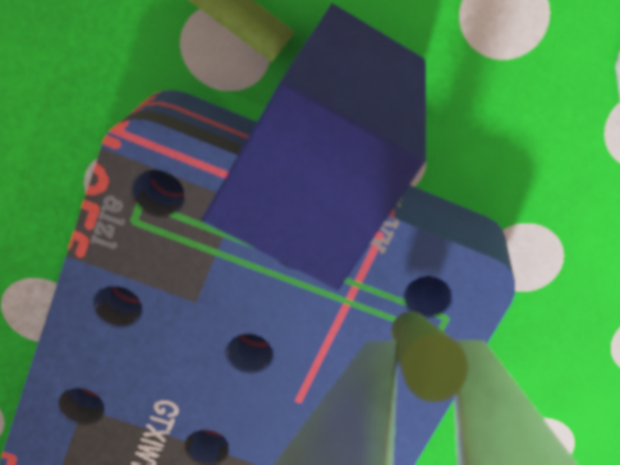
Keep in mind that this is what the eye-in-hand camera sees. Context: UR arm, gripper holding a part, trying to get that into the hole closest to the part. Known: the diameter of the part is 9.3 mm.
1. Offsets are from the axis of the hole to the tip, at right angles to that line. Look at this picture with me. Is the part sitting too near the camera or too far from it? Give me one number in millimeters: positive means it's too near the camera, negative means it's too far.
-3 mm
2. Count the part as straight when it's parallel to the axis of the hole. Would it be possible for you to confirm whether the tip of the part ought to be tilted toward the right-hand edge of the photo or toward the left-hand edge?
It ought to be tilted toward the right-hand edge.
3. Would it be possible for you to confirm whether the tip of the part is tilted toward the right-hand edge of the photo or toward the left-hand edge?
It is tilted toward the left-hand edge.
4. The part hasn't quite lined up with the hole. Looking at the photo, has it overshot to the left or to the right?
It has overshot to the left.
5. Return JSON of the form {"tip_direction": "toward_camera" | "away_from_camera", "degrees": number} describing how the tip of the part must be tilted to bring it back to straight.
{"tip_direction": "toward_camera", "degrees": 34}
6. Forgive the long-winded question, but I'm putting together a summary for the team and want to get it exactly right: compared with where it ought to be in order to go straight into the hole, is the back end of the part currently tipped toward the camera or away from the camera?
Toward
